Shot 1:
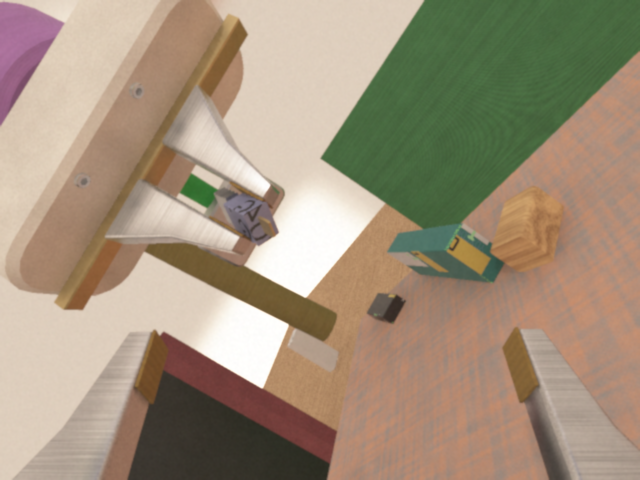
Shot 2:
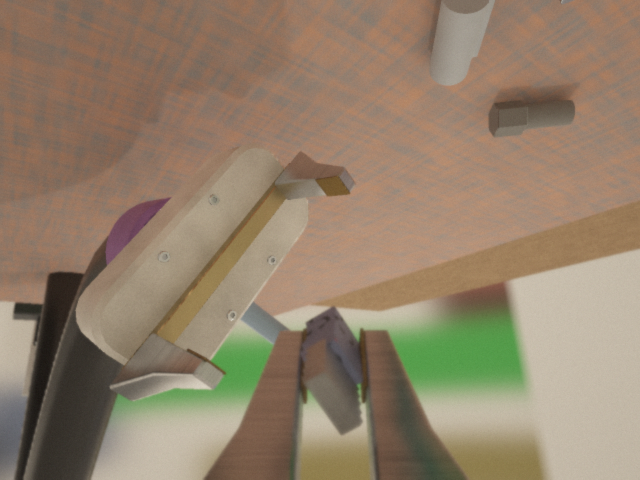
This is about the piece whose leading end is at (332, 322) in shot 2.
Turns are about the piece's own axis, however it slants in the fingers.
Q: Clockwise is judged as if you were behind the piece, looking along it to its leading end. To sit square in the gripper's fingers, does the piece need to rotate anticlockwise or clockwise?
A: Clockwise
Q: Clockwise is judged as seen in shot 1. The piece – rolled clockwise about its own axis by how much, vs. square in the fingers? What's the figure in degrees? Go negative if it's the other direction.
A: 31
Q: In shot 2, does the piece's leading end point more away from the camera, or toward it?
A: Away
